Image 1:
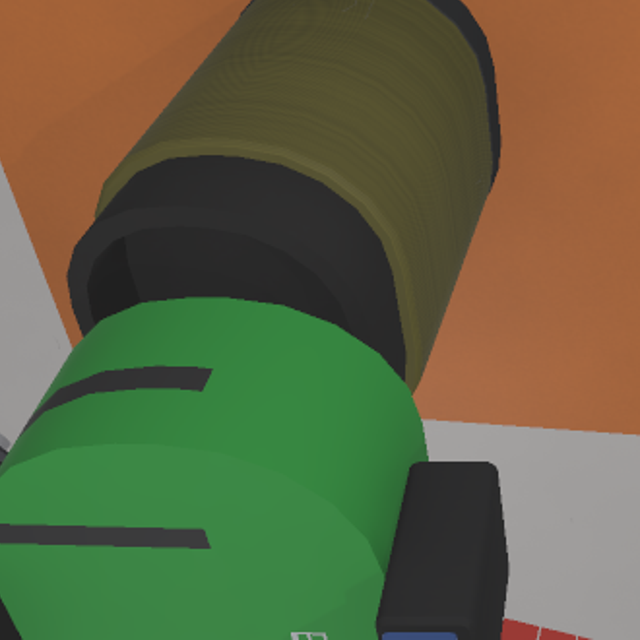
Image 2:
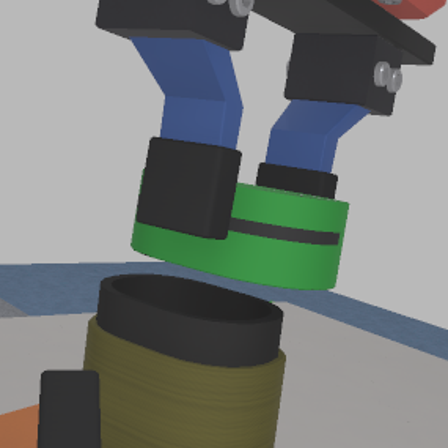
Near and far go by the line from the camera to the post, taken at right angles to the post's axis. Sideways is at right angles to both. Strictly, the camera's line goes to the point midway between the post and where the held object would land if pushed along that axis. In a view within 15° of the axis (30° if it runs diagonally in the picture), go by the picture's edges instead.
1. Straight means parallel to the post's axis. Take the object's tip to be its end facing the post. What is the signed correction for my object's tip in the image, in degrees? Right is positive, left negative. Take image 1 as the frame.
3°
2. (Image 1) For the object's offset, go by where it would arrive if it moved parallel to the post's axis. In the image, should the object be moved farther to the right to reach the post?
No
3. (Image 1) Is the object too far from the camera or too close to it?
Too far from the camera, by 2.8 mm.
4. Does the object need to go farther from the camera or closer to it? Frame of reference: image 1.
Closer to the camera, by 2.8 mm.
